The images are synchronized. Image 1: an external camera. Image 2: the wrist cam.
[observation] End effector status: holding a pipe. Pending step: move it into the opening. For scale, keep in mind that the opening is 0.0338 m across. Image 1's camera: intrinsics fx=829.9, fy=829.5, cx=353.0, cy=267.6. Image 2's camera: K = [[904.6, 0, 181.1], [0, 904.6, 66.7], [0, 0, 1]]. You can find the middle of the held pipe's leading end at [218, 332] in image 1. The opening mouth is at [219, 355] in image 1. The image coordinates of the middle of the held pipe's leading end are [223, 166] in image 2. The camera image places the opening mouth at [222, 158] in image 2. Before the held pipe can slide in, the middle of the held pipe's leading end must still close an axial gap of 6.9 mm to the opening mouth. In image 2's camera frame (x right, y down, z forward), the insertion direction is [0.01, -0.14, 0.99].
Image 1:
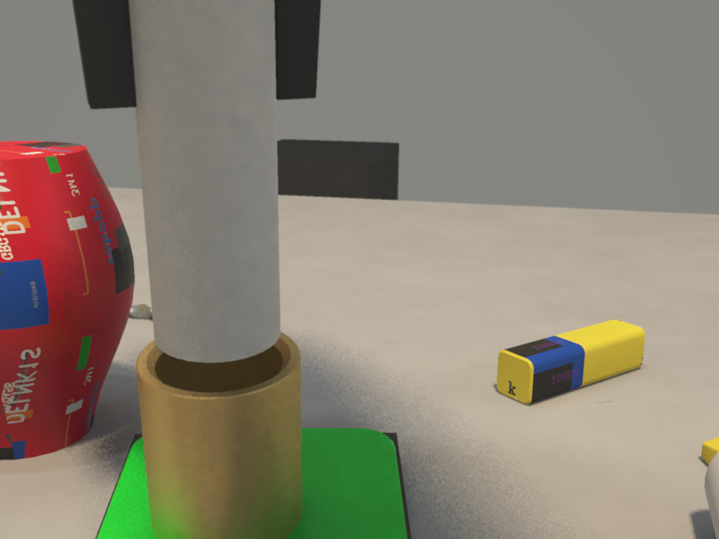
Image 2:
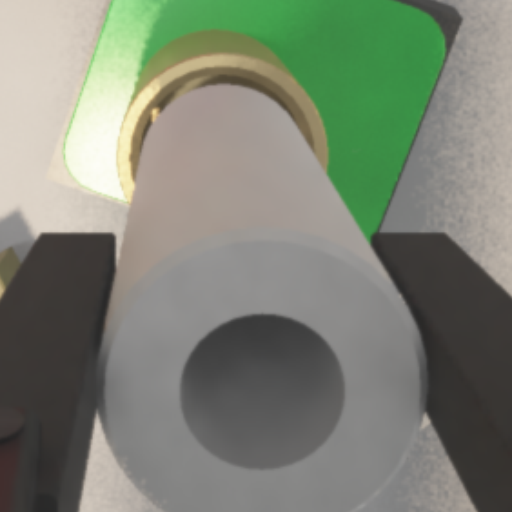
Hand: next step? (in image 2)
It's lined up and straight, so push it straight in.
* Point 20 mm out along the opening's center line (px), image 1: [215, 286]
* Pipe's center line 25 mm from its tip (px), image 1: [213, 243]
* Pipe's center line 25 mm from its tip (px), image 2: [229, 203]
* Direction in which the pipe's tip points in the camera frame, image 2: [0.00, -0.13, 0.99]
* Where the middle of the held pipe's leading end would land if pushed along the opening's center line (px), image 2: [222, 158]
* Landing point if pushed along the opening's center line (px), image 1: [219, 356]
